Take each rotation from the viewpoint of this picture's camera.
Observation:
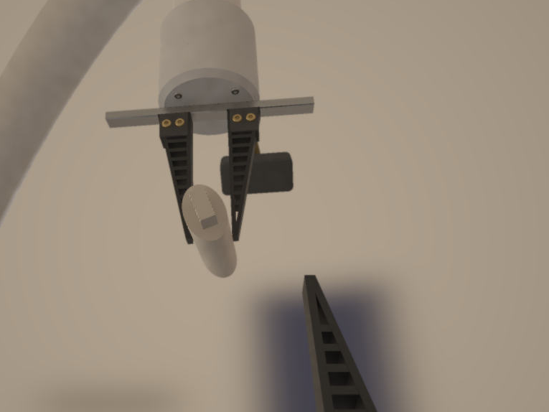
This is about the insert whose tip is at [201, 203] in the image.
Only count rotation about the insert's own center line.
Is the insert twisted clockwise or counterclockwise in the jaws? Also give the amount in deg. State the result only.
20° counterclockwise
